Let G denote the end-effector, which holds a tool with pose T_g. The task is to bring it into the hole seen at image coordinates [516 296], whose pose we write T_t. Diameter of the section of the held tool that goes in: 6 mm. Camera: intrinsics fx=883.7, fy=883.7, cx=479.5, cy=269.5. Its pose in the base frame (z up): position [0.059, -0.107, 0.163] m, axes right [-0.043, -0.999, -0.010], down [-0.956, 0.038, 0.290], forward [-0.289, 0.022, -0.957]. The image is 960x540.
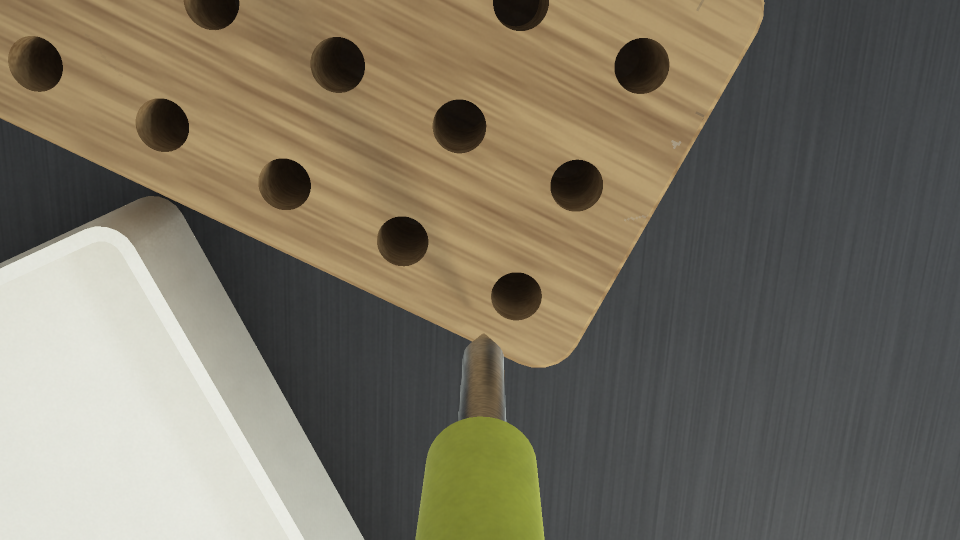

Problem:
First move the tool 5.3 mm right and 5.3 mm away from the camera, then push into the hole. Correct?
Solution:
Not yet. That move goes the wrong way. Shift the tool 5.3 mm right and 5.3 mm toward the camera. Then push it straight in.
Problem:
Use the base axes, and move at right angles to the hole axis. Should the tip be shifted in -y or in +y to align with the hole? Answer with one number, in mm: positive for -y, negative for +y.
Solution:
5.3
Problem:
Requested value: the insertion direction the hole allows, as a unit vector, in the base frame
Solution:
[0.00, 0.00, -1.00]
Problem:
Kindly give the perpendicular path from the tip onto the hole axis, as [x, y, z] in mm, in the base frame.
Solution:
[5.3, -5.3, 0.0]
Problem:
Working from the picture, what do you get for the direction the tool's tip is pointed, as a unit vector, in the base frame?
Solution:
[0.00, 0.00, -1.00]
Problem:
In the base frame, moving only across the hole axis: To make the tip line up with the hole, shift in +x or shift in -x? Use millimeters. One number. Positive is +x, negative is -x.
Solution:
5.3
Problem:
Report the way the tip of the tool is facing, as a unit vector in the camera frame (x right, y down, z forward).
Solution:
[0.01, -0.29, 0.96]
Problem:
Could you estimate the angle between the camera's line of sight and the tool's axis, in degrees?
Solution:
21°
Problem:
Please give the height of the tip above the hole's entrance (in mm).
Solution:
2.9 mm
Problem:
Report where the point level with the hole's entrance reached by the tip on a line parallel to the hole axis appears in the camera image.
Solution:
[483, 329]
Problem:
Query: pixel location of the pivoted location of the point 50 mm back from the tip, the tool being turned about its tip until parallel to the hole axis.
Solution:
[480, 515]
